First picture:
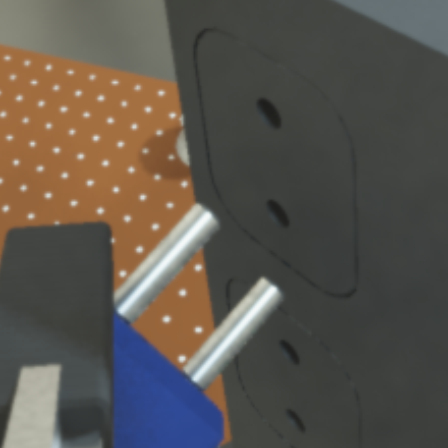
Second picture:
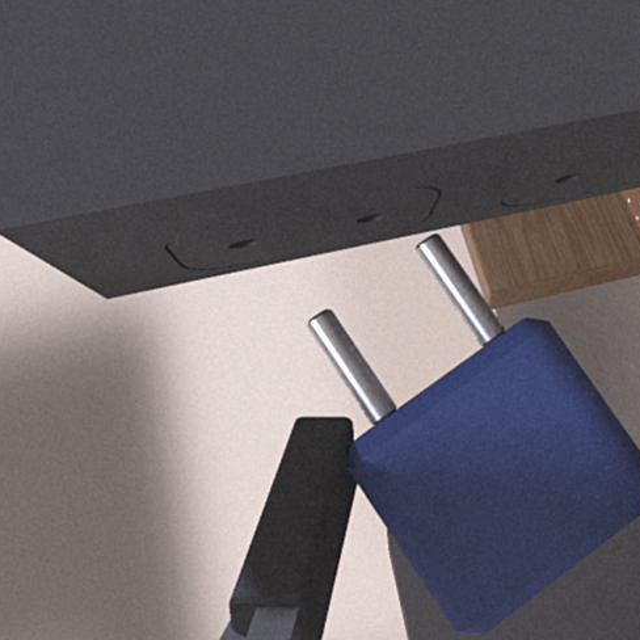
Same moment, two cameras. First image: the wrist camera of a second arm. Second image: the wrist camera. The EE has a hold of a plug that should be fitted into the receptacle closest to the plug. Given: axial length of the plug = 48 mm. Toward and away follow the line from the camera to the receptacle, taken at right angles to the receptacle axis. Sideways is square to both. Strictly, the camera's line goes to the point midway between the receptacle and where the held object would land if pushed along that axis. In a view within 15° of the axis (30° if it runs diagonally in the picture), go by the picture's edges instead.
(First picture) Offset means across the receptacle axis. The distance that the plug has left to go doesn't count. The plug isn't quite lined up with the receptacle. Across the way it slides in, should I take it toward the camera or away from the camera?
toward
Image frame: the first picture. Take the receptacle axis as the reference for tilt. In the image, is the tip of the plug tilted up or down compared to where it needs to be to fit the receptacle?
up
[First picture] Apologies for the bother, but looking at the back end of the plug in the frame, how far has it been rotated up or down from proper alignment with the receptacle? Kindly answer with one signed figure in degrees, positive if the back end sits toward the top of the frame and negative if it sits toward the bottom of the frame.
-13°
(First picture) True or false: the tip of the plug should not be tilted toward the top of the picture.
True
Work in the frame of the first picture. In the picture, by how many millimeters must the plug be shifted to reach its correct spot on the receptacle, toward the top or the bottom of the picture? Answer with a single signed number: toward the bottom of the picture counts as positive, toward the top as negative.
-7 mm
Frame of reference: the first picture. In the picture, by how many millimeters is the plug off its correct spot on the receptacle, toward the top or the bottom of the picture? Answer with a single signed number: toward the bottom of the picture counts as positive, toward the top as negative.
+7 mm
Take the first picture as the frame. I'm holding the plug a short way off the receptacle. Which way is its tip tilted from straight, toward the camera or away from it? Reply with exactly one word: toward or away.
toward
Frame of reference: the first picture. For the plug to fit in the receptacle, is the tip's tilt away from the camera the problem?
No
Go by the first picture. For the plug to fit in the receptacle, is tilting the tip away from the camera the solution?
Yes
